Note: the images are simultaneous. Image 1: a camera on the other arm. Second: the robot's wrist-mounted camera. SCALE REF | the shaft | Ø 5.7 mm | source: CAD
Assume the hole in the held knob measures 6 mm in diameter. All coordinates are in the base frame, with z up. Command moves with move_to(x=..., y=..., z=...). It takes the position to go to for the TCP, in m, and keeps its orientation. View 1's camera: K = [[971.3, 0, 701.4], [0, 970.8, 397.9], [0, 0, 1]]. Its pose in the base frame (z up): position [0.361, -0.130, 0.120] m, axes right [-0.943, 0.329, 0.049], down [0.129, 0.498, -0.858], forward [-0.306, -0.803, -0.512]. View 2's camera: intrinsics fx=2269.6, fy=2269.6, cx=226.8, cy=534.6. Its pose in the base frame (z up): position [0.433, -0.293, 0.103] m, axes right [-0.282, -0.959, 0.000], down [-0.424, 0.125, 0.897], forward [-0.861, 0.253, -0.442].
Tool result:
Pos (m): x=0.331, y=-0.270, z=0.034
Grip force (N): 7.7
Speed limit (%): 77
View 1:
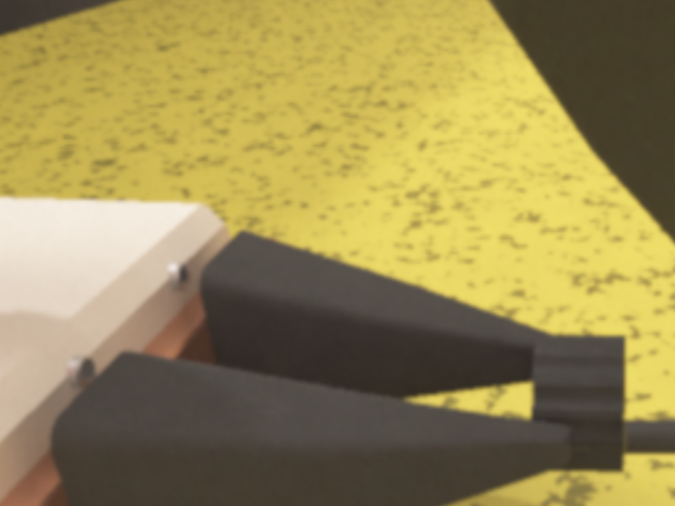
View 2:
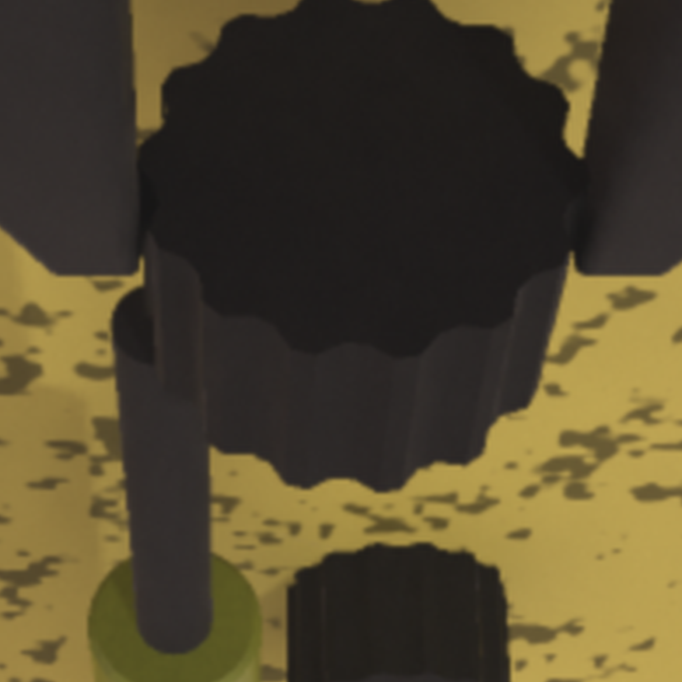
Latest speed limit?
77%
